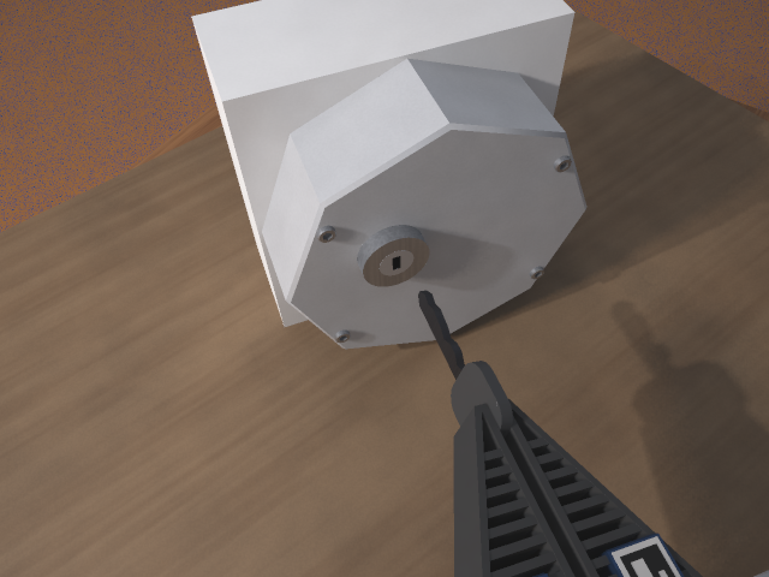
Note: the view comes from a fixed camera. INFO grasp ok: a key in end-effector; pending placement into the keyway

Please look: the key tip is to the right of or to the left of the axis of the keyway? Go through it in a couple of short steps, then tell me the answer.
Leading end at [422, 292], keyway at [396, 263]
Gap along the axis ≈ 13.8 mm
Pushed straight in, it lands at [406, 261]
Its miss has a component of 9.8 px to the right
Scale that way ≈ 3.02 px/mm
Offset = 9.8 / 3.02 = 3.2 mm
=> Right

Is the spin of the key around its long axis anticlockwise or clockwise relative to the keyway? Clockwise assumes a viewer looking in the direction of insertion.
Clockwise

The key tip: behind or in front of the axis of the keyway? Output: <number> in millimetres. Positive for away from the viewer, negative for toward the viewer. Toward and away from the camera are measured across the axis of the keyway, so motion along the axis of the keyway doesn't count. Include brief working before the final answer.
Leading end at [422, 292], keyway at [396, 263]
Gap along the axis ≈ 13.8 mm
Pushed straight in, it lands at [406, 261]
Its miss has a component of 3.0 px away from the viewer
Scale that way ≈ 1.77 px/mm
Offset = 3.0 / 1.77 = 1.7 mm
=> 1.7

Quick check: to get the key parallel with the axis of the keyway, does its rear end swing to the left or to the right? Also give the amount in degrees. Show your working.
Leading end at [422, 292]
30 mm back along its center line: [460, 368]
If it were straight, that would be at [460, 368]
The difference has a component of 0.0 px to the left
At about 3.38 px/mm, that's 0.0 / 3.38 = 0.0 mm
Its rear end leans asin(0.0 / 30) = 0° that way
=> 0°

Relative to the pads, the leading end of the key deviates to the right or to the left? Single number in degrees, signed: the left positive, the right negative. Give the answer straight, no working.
-1
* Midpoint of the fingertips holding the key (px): [480, 418]
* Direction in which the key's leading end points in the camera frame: [-0.35, -0.75, 0.57]
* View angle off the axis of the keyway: 54°
